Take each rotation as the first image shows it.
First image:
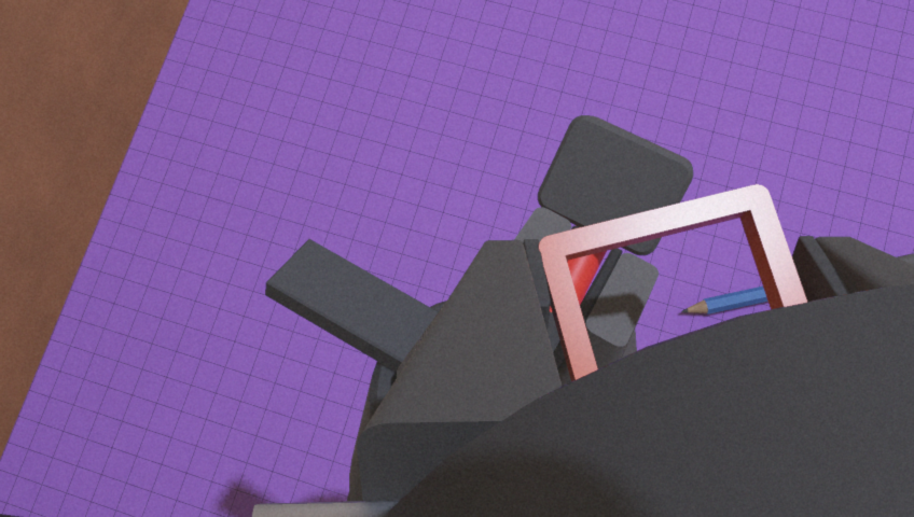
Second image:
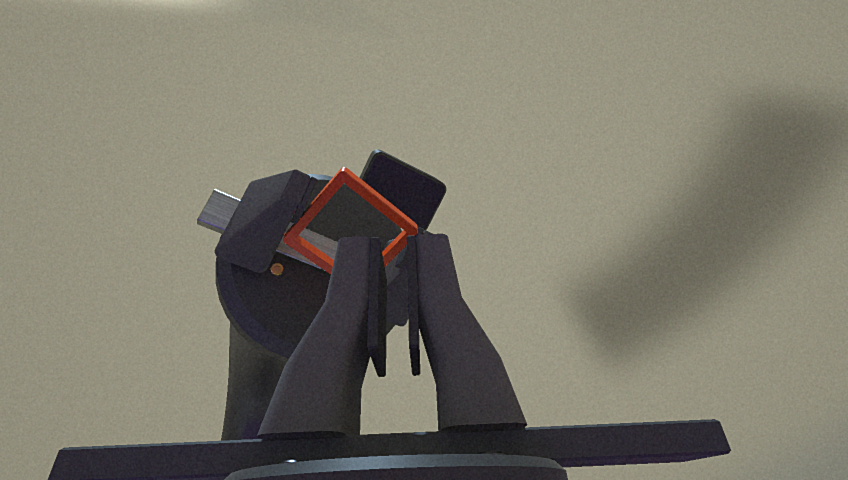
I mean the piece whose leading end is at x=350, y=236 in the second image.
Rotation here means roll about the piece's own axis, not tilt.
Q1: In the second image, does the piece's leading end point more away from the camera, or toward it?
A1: toward

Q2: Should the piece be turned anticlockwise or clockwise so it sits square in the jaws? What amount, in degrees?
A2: clockwise, 13 degrees
